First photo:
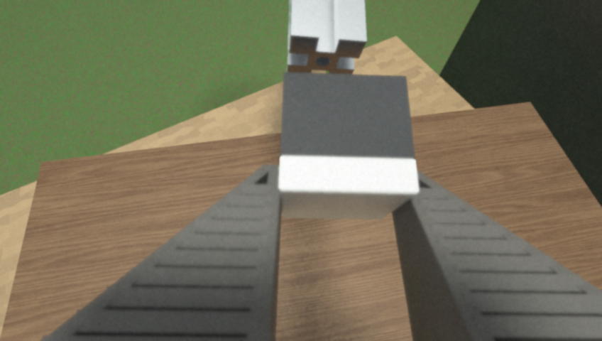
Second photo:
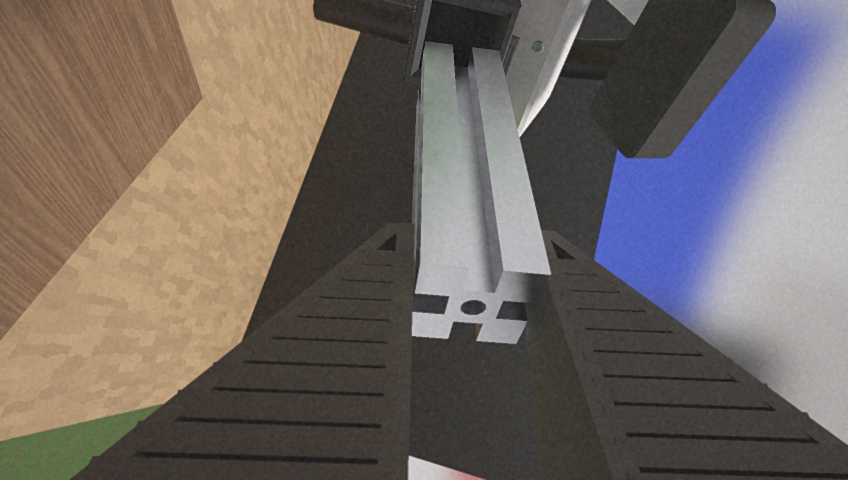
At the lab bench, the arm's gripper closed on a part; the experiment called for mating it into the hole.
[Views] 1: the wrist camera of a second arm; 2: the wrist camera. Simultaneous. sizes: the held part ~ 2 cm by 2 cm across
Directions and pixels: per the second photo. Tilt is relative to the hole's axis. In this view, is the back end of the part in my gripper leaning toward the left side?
No
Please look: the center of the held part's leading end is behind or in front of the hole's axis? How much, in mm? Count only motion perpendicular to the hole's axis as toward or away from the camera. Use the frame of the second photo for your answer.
behind, 3.7 mm
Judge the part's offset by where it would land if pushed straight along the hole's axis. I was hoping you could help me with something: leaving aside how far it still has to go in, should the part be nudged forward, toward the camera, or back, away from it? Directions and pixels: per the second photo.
forward
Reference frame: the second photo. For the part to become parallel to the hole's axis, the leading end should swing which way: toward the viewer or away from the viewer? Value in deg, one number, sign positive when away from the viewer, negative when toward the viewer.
1
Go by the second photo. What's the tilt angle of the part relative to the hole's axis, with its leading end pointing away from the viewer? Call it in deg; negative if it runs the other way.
-1
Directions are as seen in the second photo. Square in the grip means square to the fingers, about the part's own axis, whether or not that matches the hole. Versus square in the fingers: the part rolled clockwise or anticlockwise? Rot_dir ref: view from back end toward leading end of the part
clockwise
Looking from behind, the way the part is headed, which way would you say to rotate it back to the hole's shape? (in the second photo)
Clockwise.
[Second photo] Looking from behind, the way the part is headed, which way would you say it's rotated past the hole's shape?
Counterclockwise.
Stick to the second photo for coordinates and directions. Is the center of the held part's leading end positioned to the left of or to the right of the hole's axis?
left
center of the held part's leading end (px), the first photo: (322, 61)
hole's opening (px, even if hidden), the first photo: (336, 105)
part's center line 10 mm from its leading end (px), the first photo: (322, 32)
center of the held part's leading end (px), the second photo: (455, 81)
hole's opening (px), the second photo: (458, 46)
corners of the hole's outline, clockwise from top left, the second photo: (431, 2), (503, 18), (482, 85), (418, 71)
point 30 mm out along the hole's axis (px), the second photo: (459, 97)
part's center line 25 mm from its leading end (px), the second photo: (459, 130)
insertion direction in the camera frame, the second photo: [0.05, -0.72, 0.70]
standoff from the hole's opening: 14.2 mm
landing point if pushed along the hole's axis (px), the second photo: (455, 58)
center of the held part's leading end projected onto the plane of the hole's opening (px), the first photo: (323, 104)
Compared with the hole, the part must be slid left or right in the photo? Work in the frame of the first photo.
Right
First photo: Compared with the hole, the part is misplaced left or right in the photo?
Left
